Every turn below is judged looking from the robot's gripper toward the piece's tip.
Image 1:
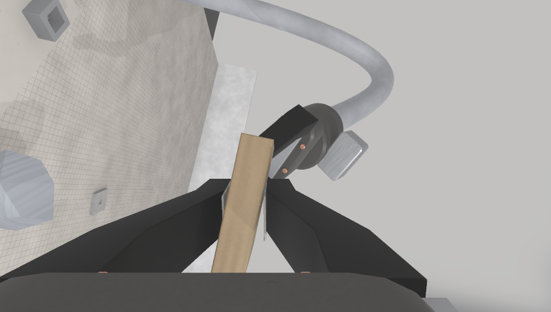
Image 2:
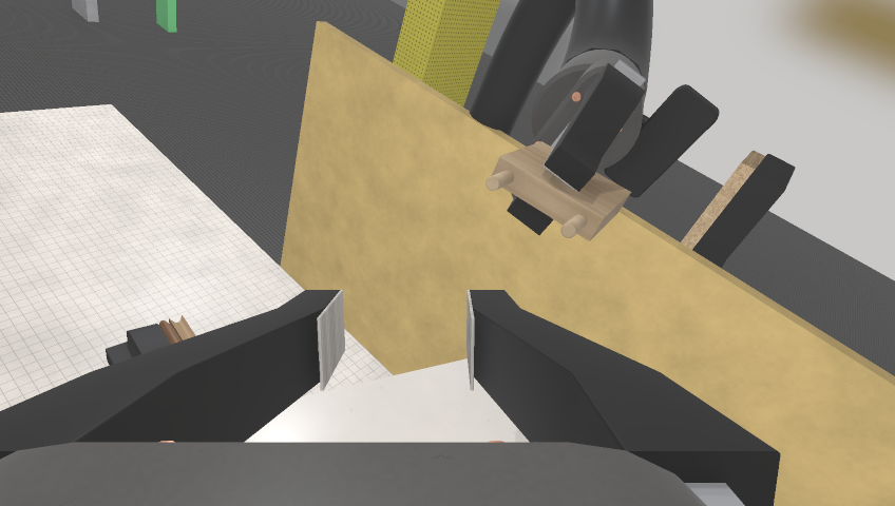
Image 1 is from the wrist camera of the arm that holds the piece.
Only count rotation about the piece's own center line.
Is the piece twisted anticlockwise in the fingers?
No

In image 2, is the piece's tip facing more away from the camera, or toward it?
Toward
